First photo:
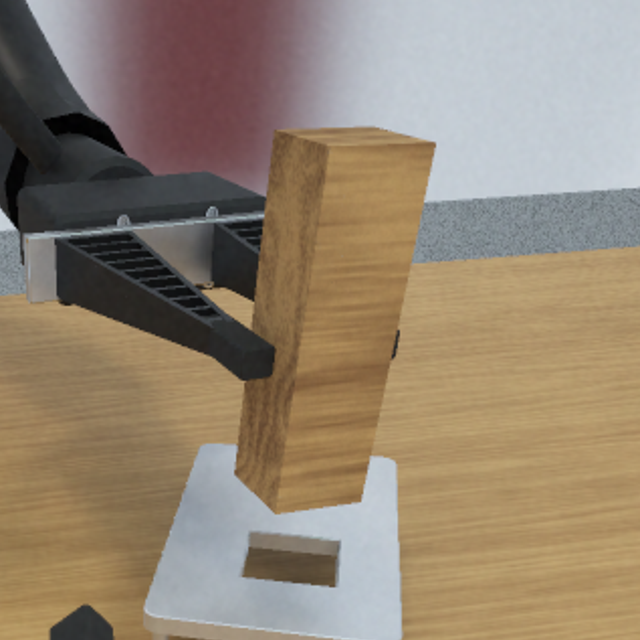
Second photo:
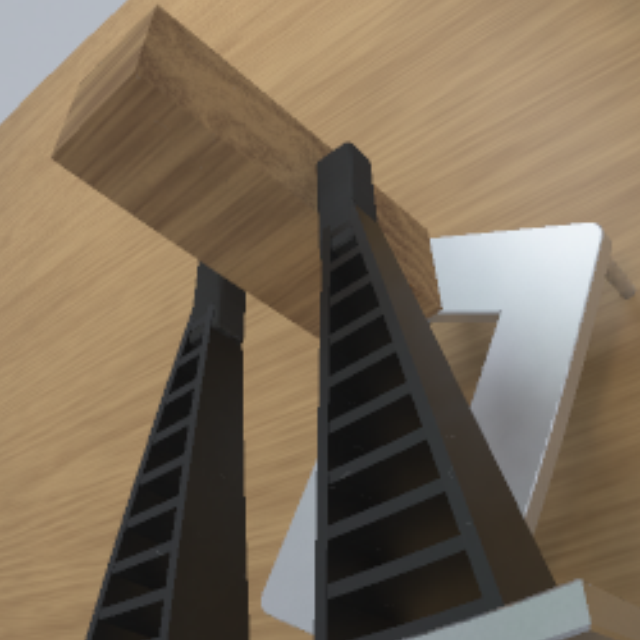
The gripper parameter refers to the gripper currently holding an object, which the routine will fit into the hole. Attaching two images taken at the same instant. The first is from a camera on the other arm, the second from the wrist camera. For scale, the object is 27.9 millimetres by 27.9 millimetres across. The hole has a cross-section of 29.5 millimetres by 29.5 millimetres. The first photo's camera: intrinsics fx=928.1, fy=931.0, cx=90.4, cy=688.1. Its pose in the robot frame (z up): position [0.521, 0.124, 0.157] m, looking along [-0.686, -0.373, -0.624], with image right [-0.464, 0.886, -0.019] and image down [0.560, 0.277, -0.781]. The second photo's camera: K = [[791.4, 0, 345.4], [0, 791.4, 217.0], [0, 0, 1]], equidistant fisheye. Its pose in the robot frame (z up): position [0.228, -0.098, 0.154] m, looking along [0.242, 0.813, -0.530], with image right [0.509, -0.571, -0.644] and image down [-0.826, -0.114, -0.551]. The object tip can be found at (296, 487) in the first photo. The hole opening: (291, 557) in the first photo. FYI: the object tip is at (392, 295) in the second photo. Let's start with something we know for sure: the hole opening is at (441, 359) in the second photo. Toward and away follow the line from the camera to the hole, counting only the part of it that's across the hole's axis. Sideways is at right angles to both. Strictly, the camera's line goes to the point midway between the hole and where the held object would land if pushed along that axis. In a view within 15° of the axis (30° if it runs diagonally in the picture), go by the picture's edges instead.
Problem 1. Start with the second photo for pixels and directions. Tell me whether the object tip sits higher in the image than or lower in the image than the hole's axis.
higher

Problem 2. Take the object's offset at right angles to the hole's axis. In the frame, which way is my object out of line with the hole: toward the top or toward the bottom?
top

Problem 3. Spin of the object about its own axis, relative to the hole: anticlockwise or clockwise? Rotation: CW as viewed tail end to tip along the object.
anticlockwise

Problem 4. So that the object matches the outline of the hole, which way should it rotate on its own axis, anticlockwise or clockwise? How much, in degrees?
clockwise, 31°

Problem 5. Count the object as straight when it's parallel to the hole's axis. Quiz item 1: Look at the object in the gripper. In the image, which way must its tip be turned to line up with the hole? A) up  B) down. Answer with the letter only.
B

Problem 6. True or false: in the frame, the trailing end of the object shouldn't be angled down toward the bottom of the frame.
True

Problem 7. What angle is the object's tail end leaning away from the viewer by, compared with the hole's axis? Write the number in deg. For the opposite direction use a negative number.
1
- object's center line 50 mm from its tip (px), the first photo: (323, 315)
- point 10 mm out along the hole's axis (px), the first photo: (295, 529)
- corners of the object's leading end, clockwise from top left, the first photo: (234, 474), (315, 463), (361, 502), (275, 514)
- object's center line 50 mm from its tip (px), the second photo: (249, 188)
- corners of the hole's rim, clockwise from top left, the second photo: (419, 313), (499, 312), (467, 411), (385, 403)
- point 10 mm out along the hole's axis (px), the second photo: (420, 343)
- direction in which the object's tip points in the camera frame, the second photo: [0.67, 0.53, 0.52]
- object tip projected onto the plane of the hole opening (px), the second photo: (451, 342)
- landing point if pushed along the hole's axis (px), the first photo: (286, 565)
